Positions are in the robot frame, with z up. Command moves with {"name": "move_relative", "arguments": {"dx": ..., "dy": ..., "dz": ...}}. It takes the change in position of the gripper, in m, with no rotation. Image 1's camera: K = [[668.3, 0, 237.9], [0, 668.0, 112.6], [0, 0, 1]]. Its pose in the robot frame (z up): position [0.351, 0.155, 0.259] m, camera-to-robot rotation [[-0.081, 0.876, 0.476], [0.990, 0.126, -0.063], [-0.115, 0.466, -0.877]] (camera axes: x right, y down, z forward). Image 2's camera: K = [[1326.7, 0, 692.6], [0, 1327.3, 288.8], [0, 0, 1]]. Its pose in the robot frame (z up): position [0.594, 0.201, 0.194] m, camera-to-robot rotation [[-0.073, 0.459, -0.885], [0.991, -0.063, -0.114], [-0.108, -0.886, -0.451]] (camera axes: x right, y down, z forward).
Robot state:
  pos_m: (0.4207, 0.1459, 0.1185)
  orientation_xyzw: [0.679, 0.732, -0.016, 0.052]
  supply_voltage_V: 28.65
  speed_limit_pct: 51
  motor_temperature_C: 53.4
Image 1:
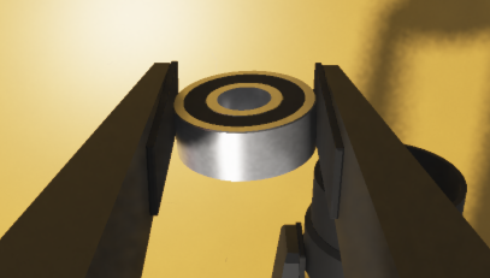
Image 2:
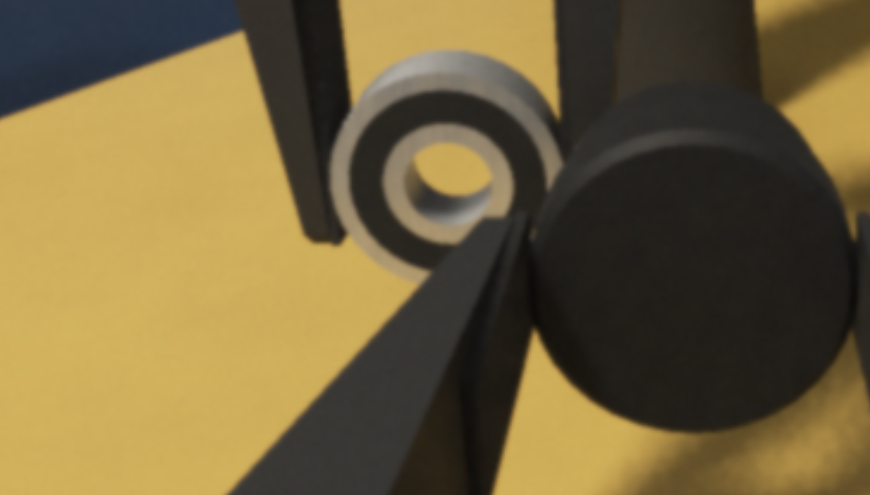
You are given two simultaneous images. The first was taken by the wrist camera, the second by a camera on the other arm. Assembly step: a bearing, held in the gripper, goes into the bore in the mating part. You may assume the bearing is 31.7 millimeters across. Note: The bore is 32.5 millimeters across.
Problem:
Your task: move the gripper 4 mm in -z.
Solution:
{"name": "move_relative", "arguments": {"dx": 0.0000, "dy": 0.0000, "dz": -0.0040}}
